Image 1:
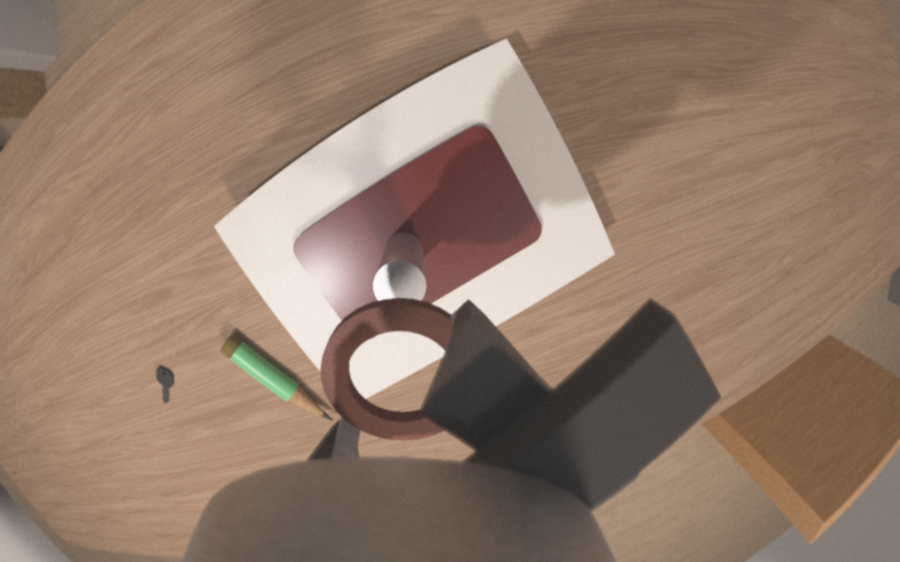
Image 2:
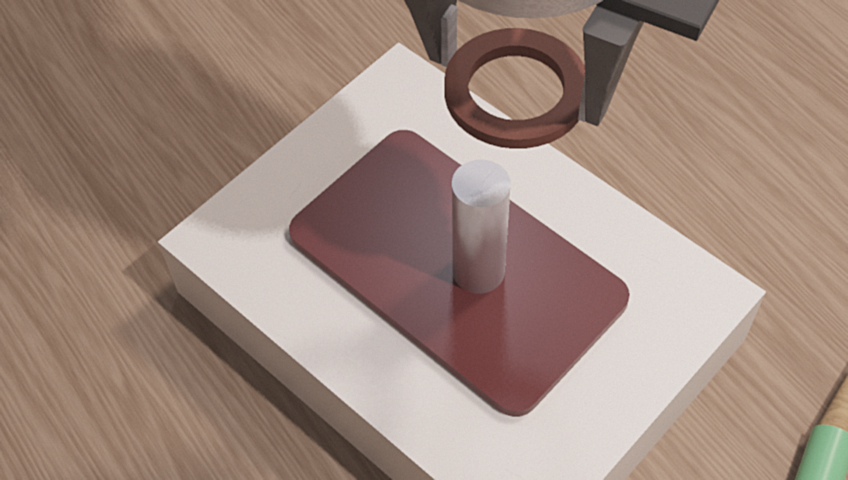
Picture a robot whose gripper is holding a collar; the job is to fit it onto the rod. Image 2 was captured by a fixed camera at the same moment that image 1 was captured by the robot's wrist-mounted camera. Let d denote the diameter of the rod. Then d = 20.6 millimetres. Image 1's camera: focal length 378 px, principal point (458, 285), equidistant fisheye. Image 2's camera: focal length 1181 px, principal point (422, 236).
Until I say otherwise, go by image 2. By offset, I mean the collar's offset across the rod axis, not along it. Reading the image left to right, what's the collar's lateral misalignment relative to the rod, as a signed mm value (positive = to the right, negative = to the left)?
+10 mm
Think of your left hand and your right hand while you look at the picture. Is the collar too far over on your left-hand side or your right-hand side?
It's too far over on the right-hand side.
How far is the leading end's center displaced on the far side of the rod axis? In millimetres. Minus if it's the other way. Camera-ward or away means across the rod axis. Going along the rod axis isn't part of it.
5
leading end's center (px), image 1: (401, 370)
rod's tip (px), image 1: (399, 286)
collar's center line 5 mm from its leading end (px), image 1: (400, 379)
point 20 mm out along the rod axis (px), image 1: (398, 305)
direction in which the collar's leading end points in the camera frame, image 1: [-0.11, -0.32, 0.94]
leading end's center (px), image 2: (515, 92)
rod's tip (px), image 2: (481, 183)
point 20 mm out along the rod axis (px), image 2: (482, 148)
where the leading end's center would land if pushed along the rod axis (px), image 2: (510, 172)
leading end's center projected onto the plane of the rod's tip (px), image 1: (403, 312)
